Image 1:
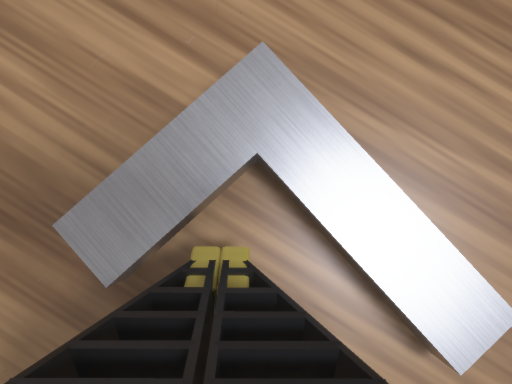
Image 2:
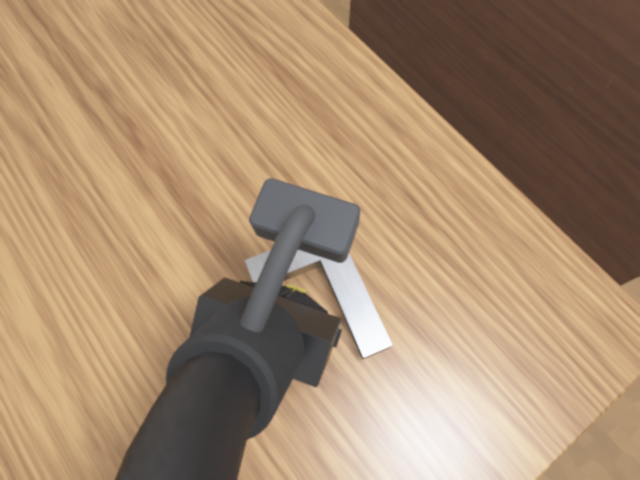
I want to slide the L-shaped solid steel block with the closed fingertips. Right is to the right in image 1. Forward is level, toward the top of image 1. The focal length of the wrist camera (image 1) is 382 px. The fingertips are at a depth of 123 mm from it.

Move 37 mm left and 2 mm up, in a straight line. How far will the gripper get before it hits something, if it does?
About 13 mm
